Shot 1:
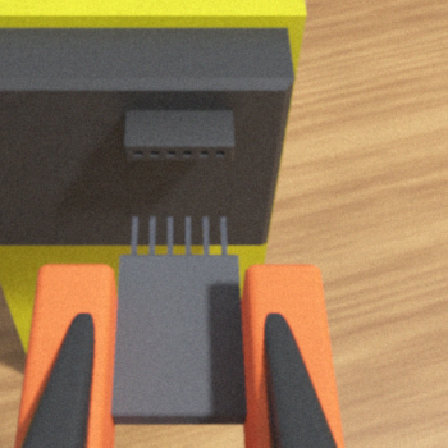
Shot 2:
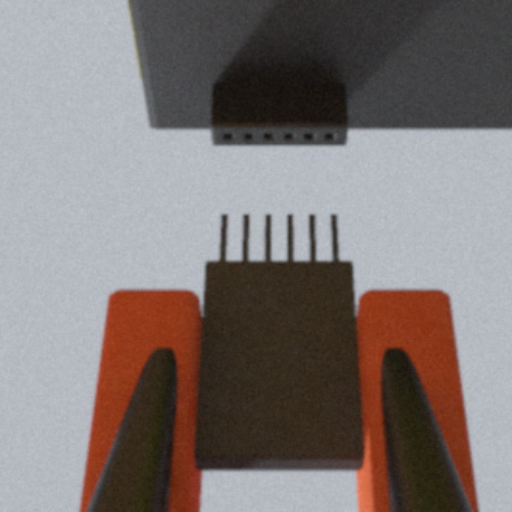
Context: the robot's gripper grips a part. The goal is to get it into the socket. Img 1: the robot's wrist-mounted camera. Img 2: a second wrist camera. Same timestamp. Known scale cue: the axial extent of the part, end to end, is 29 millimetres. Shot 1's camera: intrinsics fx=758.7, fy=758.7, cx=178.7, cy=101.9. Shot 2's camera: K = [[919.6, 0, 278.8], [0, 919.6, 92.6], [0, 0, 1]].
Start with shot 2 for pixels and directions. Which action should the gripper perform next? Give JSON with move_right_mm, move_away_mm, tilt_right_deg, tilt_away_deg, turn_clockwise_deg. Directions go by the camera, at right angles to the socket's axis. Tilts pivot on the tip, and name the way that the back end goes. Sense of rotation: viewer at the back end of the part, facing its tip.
{"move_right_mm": 0.0, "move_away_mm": 0.0, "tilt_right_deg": 0, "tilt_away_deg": 0, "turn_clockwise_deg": 0}
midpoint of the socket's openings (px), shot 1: (179, 153)
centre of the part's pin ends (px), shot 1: (179, 218)
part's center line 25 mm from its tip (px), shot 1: (179, 391)
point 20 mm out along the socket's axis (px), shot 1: (179, 269)
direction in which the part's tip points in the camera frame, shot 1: [0.00, -0.75, 0.66]
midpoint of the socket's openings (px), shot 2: (279, 136)
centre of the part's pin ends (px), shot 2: (279, 215)
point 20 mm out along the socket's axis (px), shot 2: (279, 278)
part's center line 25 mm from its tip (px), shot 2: (279, 429)
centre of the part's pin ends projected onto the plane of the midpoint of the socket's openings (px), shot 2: (279, 136)
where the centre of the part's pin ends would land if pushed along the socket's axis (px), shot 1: (179, 153)
